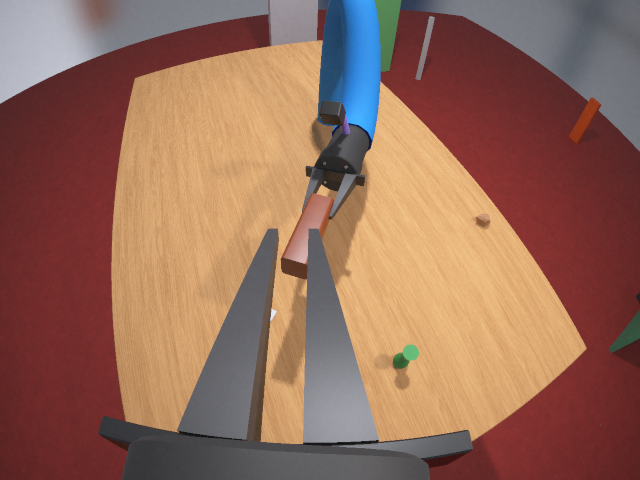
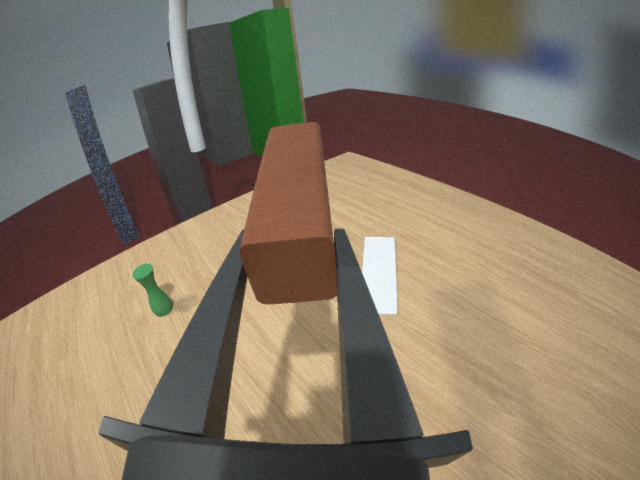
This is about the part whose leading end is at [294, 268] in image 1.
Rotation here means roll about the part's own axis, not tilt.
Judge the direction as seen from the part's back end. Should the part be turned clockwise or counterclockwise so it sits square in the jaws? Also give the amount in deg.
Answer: Clockwise, 6 deg
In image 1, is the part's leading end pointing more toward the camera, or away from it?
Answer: Toward
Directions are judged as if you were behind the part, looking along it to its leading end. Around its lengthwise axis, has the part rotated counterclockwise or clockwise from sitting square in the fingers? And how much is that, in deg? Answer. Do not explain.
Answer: Counterclockwise, 6 deg
